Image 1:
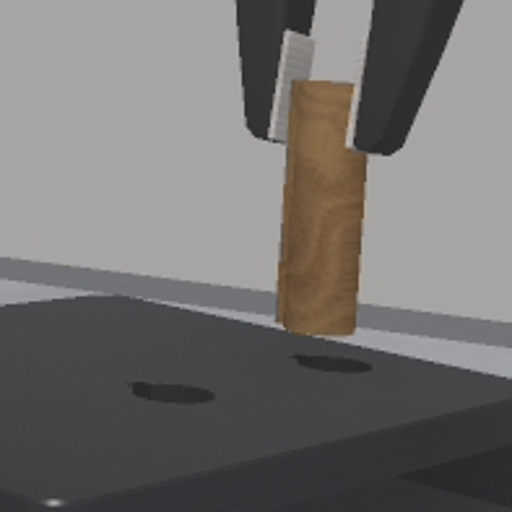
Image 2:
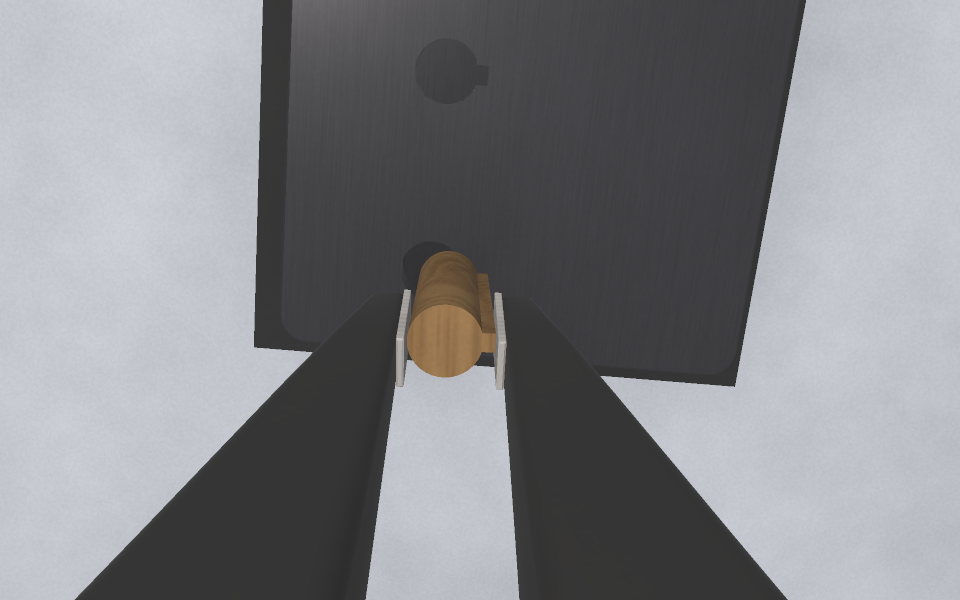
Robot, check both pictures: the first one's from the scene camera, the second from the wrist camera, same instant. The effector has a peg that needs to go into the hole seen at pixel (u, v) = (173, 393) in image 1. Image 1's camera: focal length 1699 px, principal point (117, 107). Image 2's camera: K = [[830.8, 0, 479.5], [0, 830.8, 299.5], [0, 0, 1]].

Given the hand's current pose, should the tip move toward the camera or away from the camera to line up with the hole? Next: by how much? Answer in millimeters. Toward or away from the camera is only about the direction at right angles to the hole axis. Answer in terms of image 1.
Toward, 31.7 mm
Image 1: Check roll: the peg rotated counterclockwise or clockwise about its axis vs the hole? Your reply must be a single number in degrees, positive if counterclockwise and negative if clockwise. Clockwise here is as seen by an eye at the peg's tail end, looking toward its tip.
+3
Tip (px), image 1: (318, 329)
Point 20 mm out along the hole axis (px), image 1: (183, 247)
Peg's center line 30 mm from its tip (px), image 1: (332, 134)
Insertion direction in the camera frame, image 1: [-0.06, 1.00, 0.05]
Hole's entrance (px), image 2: (447, 71)
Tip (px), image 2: (448, 279)
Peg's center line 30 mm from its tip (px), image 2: (446, 325)
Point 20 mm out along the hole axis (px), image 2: (445, 71)
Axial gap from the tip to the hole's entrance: 4.7 mm
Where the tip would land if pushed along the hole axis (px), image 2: (448, 273)
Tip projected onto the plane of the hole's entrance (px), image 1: (316, 359)
